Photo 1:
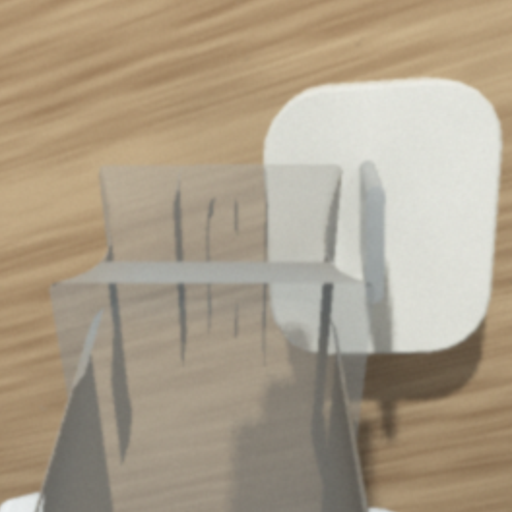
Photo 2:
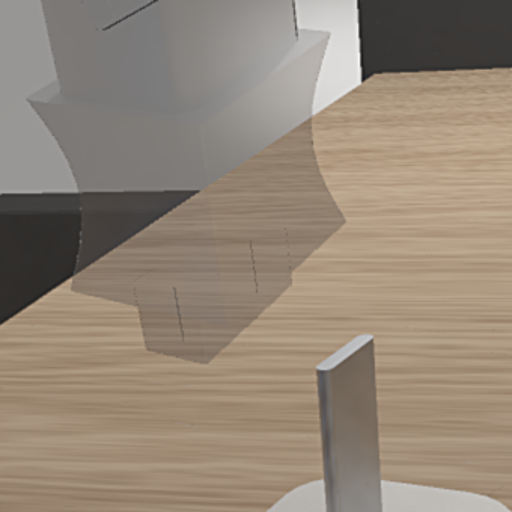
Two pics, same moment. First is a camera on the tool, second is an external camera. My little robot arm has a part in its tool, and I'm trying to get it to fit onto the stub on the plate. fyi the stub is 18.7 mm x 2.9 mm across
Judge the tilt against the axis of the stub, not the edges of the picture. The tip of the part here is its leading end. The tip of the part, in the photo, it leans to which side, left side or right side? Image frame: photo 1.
left
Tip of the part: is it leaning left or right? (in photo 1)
Left.
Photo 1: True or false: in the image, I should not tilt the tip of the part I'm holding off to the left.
True
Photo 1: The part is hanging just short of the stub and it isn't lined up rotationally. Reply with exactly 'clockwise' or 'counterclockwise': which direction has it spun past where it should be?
clockwise
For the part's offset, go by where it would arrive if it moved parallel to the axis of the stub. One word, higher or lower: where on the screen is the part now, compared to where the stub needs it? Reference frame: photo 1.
lower
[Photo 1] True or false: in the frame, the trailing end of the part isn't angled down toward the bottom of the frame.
False
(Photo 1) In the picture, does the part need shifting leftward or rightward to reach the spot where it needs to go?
It needs shifting rightward.
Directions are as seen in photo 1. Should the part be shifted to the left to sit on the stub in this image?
No
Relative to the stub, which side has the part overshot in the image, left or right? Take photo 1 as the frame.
Left
